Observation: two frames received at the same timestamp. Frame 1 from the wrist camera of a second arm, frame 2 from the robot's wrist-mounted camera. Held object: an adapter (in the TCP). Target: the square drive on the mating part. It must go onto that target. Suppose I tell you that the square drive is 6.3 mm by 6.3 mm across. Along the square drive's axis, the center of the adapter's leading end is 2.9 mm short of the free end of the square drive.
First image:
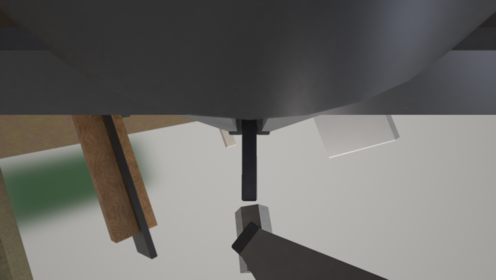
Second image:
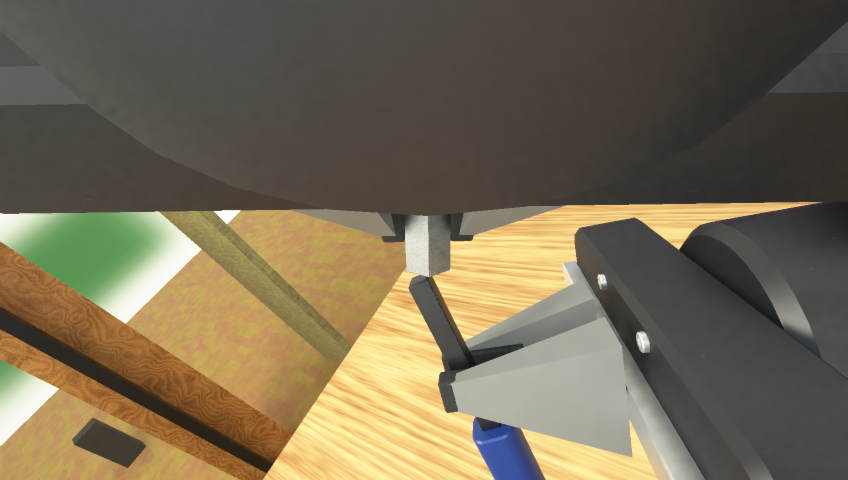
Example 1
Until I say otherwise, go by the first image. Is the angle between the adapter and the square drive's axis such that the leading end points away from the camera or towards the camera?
Away
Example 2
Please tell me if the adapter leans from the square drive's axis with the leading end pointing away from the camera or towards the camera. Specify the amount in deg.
Away, 25°
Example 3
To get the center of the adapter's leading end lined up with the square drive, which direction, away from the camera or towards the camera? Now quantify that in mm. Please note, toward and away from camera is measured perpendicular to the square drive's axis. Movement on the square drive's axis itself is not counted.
Away, 4 mm
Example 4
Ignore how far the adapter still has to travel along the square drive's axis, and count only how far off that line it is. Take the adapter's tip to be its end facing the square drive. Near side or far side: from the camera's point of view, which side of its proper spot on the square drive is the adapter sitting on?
Near side
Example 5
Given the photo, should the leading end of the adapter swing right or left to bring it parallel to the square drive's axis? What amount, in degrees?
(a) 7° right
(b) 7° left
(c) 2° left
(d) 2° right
a
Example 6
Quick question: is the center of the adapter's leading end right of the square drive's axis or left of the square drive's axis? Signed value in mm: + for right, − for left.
1
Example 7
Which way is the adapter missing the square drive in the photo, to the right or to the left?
It's missing it to the right.
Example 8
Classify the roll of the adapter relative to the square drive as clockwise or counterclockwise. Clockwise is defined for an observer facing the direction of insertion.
Counterclockwise
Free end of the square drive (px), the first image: (249, 200)
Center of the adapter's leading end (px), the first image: (251, 209)
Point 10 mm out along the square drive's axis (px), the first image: (249, 224)
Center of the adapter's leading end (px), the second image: (427, 265)
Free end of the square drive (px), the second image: (418, 278)
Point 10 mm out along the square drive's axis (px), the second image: (403, 248)
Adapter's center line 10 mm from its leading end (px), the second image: (427, 232)
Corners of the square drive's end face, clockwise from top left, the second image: (411, 277), (427, 271), (425, 279), (408, 285)
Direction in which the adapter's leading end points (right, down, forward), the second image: [0.01, 0.88, 0.47]
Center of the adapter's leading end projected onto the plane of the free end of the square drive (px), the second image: (432, 274)
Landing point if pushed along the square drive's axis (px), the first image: (251, 201)
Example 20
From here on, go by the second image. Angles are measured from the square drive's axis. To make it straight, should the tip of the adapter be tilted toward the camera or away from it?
The tip should be tilted 15° toward the camera.
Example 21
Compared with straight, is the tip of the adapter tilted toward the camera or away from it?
The tip is tilted 15° away from the camera.
